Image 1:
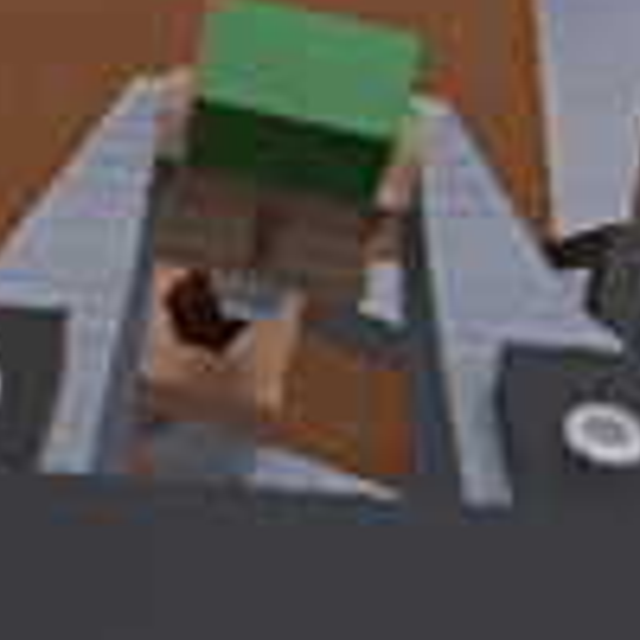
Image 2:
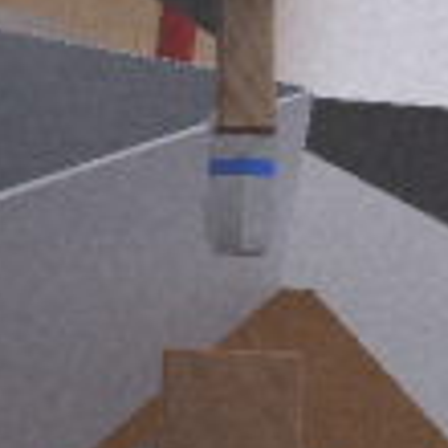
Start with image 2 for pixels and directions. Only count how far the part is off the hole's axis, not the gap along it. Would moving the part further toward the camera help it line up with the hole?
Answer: No
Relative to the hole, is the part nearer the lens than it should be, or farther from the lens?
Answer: Nearer
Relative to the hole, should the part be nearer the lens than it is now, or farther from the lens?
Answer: Farther
